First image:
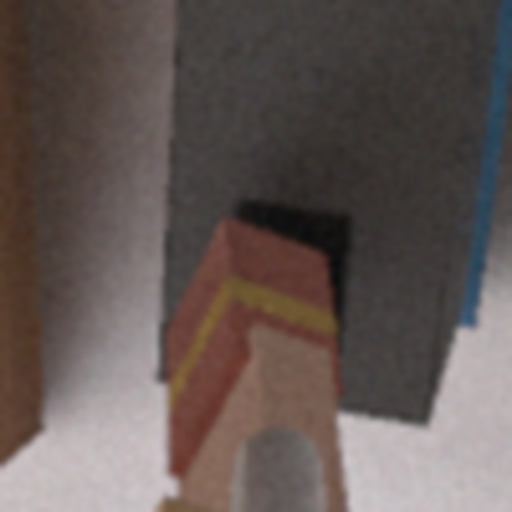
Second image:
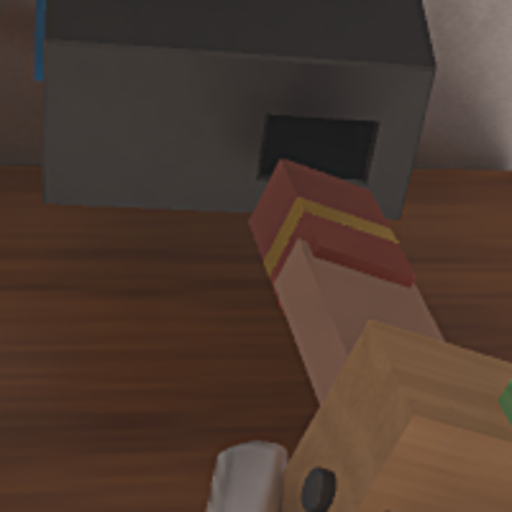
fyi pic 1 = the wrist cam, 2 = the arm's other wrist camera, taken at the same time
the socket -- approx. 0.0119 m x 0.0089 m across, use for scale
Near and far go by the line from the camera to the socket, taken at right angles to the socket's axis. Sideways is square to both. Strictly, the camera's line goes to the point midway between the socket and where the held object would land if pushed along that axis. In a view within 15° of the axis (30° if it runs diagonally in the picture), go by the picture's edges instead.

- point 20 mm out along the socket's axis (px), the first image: (233, 387)
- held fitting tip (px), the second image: (301, 186)
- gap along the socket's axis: 2.3 mm
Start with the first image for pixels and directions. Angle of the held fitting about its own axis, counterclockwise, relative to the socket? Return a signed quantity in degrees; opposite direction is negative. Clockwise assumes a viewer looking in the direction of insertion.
-21
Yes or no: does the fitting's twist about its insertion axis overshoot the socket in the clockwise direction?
Yes
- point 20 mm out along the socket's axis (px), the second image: (334, 278)
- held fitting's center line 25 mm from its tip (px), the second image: (353, 303)
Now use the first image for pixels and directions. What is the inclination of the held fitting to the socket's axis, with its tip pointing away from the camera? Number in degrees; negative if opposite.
0
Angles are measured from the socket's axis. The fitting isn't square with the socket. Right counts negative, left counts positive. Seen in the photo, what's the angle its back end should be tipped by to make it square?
16°
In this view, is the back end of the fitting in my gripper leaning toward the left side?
No
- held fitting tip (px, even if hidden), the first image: (242, 265)
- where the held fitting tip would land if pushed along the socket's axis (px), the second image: (299, 172)
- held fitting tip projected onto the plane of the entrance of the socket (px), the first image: (248, 254)
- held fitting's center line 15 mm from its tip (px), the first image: (249, 367)
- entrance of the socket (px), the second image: (317, 151)
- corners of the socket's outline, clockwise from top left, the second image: (269, 117), (375, 124), (363, 182), (260, 177)
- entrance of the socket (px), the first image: (288, 279)
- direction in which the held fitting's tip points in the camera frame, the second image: [-0.29, -0.54, 0.79]
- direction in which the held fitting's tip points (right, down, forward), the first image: [0.02, -0.62, 0.78]
